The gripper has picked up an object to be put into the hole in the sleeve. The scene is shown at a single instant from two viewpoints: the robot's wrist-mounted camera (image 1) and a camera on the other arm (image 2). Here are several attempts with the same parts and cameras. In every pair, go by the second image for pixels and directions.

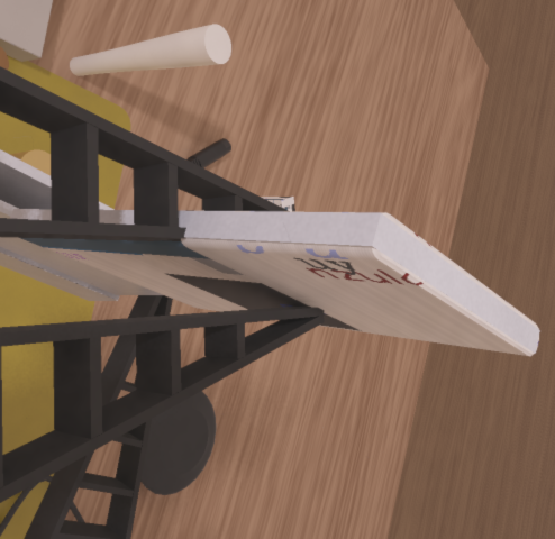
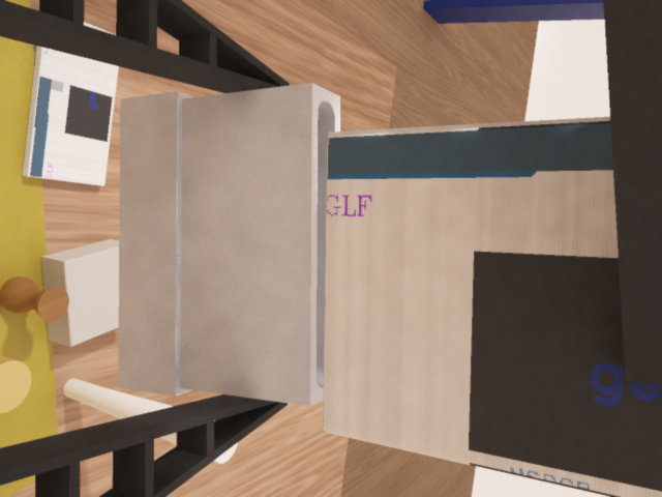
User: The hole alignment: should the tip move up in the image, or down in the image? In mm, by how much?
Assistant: Up, 8.5 mm

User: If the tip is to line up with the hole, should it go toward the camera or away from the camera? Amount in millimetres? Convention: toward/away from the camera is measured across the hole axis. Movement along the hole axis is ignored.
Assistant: Away, 7.6 mm

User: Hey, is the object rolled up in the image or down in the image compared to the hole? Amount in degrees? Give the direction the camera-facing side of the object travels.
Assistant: Down, 3°

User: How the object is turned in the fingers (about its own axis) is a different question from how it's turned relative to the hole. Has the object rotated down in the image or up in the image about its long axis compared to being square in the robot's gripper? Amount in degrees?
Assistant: Up, 20°

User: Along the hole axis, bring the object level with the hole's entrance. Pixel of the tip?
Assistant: (308, 283)

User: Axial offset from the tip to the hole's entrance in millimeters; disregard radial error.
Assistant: 5.6 mm

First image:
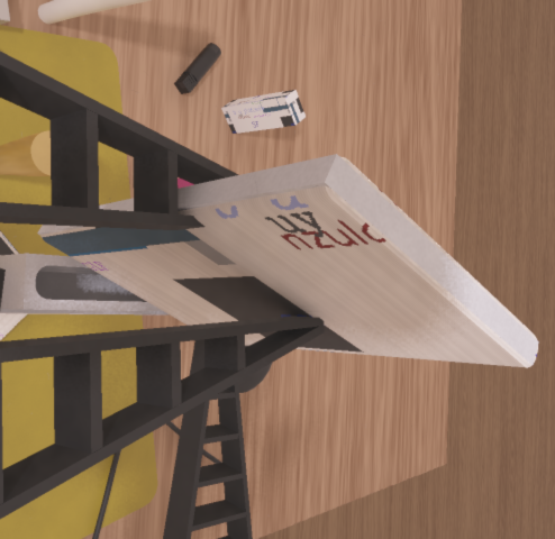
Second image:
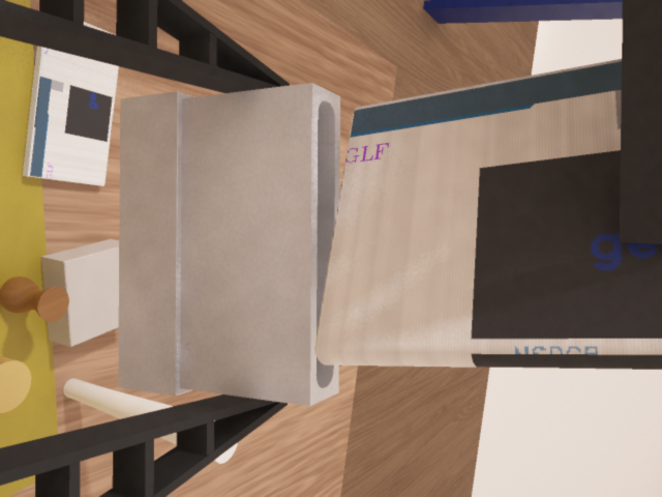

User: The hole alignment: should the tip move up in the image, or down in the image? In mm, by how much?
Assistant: Down, 4.0 mm

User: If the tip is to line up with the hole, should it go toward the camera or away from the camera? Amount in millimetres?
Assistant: Toward, 0.2 mm

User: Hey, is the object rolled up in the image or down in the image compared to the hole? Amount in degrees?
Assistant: Up, 27°

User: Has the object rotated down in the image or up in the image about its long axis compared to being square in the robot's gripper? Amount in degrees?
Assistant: Up, 31°

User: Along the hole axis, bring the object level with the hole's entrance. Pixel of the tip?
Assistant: (326, 226)

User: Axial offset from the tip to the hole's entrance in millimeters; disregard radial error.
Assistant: 3.7 mm

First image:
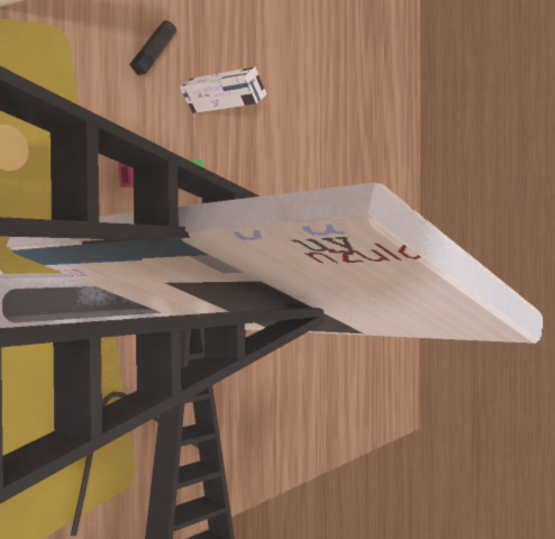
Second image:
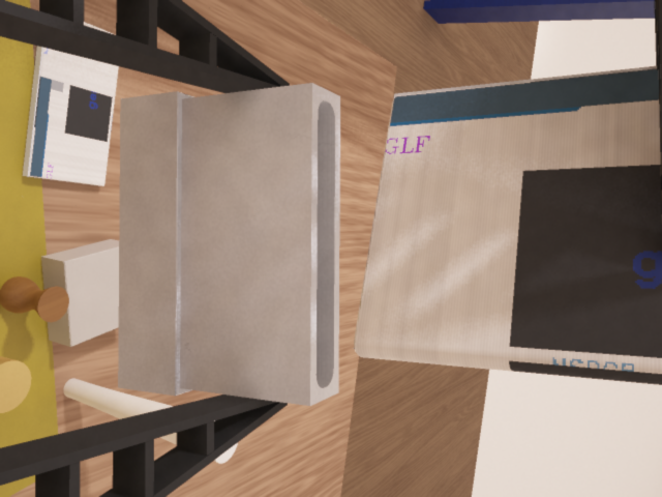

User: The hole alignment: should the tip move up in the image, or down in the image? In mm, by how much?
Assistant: Down, 5.7 mm

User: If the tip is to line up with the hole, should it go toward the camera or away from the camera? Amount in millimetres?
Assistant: Toward, 5.3 mm

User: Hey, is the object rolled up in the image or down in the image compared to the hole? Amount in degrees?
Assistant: Up, 22°

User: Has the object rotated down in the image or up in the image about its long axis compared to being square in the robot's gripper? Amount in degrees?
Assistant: Up, 22°

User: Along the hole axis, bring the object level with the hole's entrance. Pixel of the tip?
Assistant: (336, 219)

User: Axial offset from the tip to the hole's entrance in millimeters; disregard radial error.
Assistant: 10.7 mm

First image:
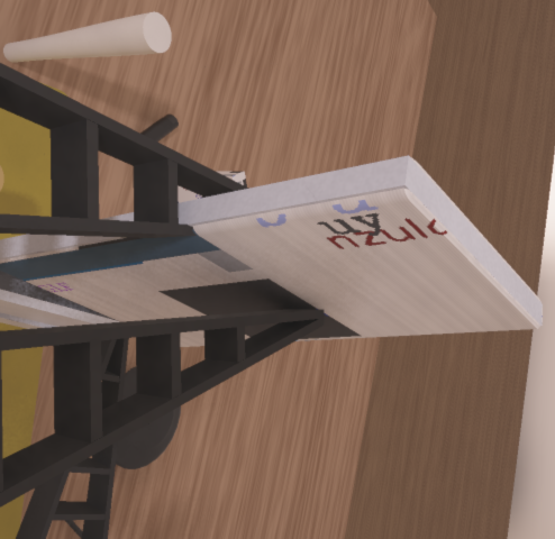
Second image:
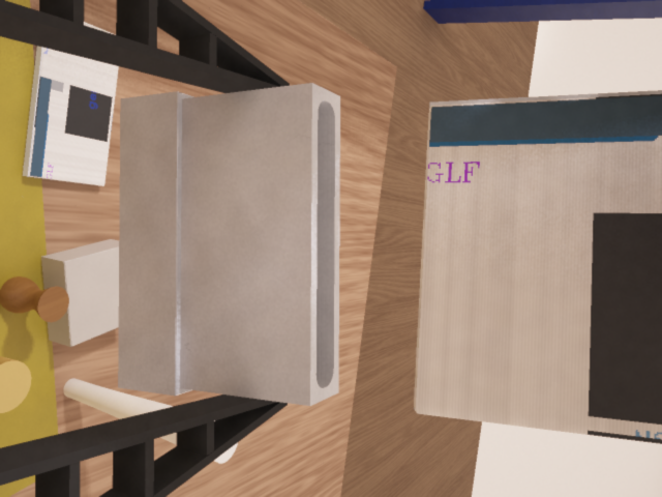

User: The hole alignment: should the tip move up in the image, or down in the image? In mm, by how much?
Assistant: Up, 2.2 mm

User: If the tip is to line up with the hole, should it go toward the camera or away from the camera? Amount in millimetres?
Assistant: Away, 3.3 mm

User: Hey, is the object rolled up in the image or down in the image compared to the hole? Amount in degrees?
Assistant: Up, 7°

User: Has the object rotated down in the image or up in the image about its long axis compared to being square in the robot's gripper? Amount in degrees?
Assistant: Up, 23°

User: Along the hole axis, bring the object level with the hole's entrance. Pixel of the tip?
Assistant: (319, 254)

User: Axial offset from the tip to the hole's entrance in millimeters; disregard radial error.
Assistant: 24.1 mm

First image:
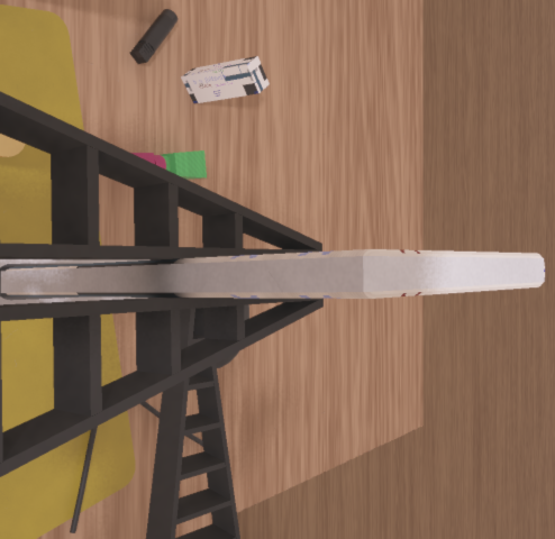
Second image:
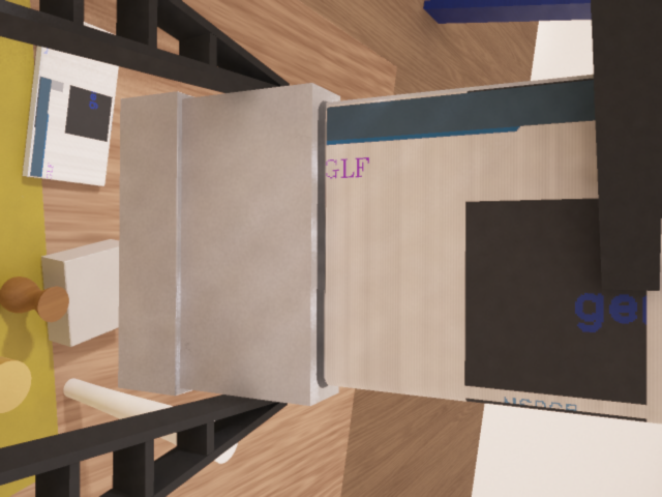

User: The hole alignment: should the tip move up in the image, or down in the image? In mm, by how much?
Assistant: 0.0 mm

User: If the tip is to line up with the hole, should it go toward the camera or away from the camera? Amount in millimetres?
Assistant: 0.0 mm

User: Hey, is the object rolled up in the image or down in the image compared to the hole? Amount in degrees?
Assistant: 0°

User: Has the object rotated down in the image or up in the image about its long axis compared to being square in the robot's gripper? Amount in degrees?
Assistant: 0°

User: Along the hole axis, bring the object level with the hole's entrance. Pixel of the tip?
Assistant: (326, 244)

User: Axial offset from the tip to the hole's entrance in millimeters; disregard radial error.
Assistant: 1.2 mm
